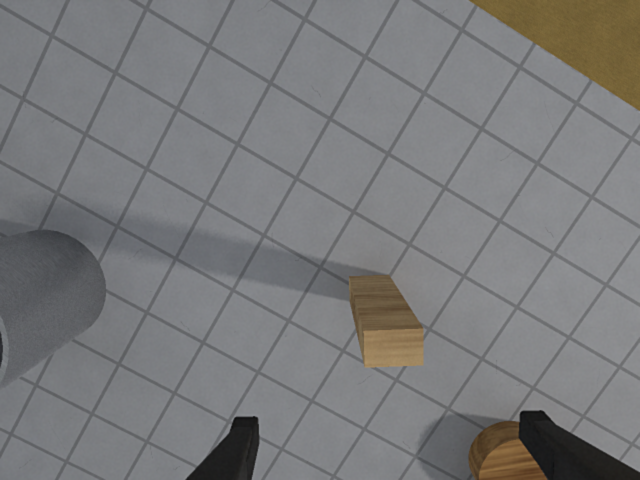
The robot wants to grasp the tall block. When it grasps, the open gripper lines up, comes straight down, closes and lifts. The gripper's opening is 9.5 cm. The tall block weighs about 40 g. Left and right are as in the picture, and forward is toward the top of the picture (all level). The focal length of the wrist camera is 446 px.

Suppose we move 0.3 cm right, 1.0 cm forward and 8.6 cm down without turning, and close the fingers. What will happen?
It's held firmly, and lifts cleanly.

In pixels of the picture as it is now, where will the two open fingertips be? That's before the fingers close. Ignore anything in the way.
(283, 322) and (455, 318)

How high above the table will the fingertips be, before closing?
8.9 cm
